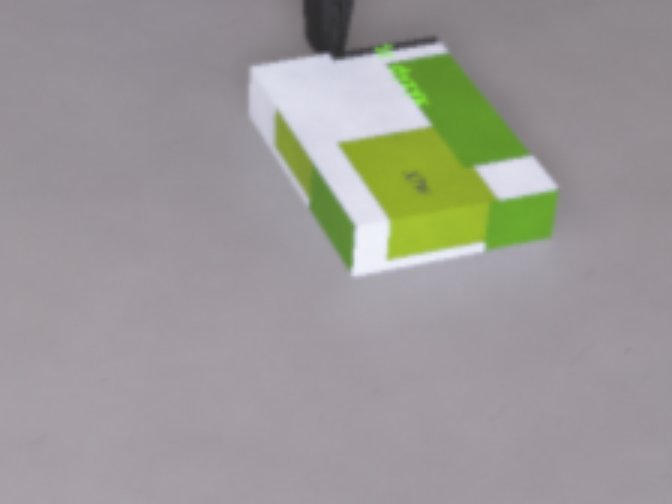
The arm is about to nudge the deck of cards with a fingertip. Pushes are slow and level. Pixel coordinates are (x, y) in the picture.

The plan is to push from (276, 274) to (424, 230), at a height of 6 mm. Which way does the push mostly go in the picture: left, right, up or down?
right

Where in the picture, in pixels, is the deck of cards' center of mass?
(396, 149)

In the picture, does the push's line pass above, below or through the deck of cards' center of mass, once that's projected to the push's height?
Below it

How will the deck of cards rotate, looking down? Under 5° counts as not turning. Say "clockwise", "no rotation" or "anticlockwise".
anticlockwise
